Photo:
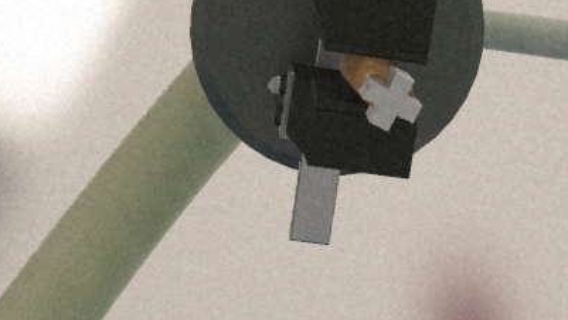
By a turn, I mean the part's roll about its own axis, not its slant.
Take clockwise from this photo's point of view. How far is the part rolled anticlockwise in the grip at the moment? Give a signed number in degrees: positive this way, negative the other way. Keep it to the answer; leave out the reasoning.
-19
